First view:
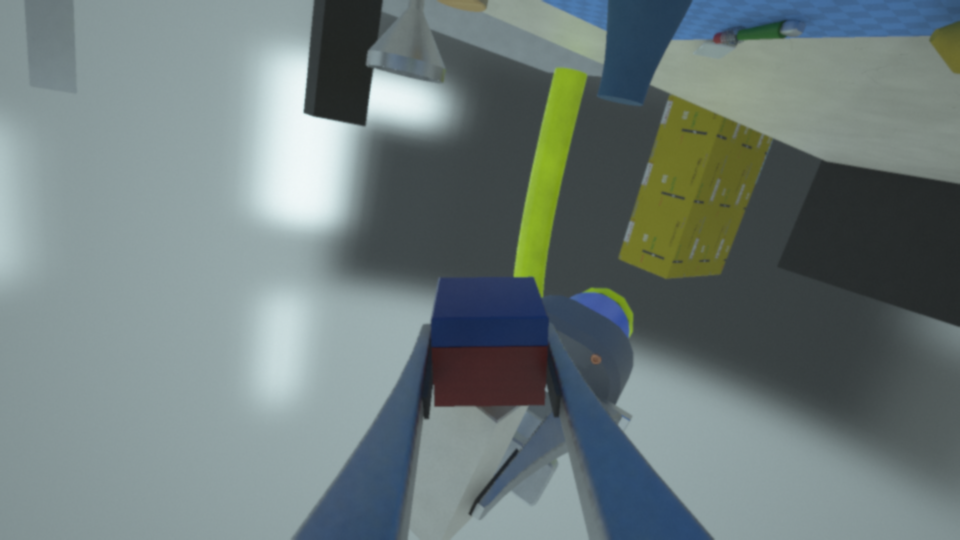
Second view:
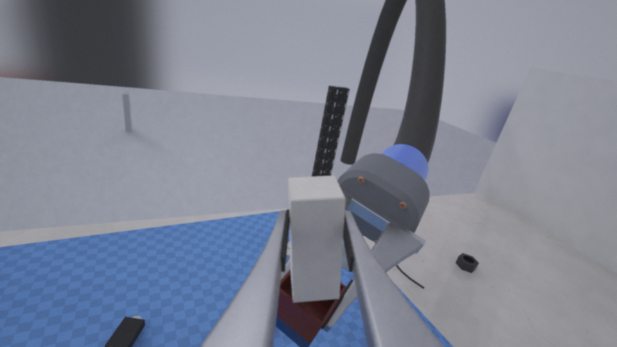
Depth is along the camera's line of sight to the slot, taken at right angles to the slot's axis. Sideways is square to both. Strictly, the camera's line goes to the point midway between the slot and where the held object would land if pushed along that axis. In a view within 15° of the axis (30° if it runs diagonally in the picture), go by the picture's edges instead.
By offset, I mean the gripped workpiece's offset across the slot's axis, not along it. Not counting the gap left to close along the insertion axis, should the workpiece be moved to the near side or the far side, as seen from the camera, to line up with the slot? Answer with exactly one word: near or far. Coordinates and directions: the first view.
near

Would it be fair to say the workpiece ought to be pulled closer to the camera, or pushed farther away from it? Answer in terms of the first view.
pulled

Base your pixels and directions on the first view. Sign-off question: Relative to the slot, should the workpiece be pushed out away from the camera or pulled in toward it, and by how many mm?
In toward the camera, 3 mm

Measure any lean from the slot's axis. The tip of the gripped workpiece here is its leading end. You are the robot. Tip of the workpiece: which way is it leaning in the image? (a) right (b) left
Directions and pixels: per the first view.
a

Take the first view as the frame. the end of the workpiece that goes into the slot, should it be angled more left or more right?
left

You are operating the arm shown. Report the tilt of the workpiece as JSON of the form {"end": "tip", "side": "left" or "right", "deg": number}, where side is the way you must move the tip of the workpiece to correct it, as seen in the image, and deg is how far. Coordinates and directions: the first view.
{"end": "tip", "side": "left", "deg": 21}
